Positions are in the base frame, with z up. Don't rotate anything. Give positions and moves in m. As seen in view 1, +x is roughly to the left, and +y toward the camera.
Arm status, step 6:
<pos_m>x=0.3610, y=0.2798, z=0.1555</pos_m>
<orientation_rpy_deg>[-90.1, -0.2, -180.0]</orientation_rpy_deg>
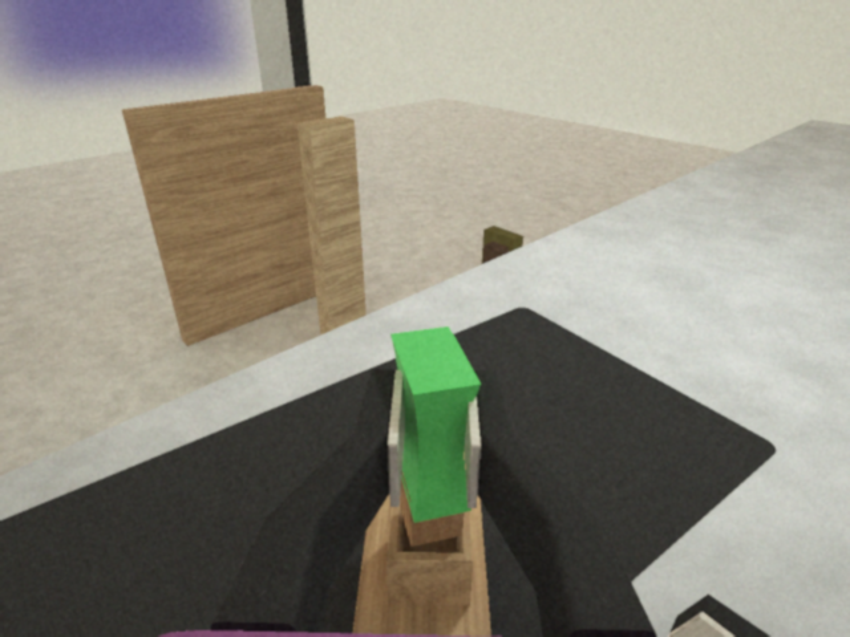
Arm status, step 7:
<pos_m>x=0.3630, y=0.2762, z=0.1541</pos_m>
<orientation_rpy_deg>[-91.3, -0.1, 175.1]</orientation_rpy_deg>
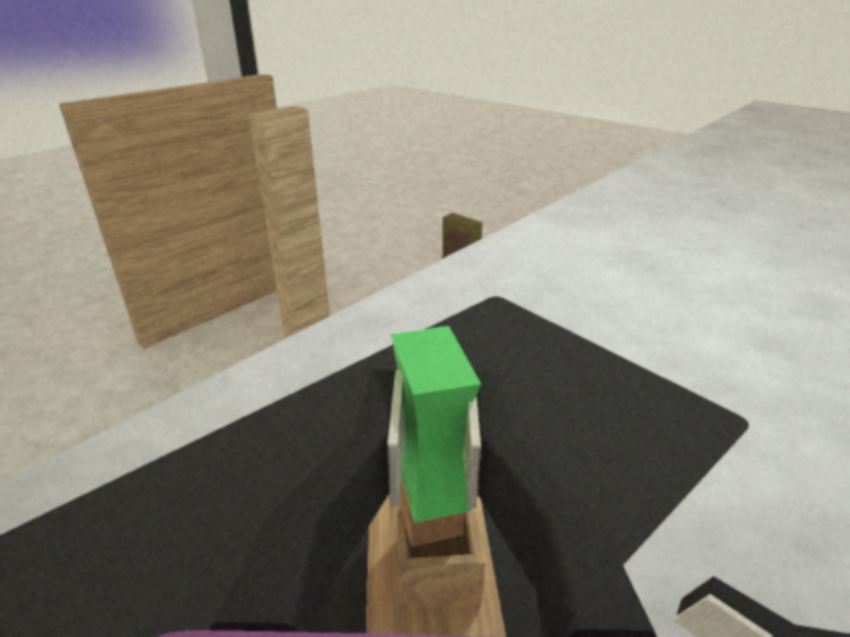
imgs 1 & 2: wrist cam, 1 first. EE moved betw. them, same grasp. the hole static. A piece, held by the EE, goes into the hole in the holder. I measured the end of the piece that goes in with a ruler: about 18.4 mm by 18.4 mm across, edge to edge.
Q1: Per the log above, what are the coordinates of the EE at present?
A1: x=0.3630, y=0.2762, z=0.1541

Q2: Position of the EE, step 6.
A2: x=0.3610, y=0.2798, z=0.1555

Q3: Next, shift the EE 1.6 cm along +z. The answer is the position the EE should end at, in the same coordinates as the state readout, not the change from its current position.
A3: x=0.3630, y=0.2762, z=0.1701
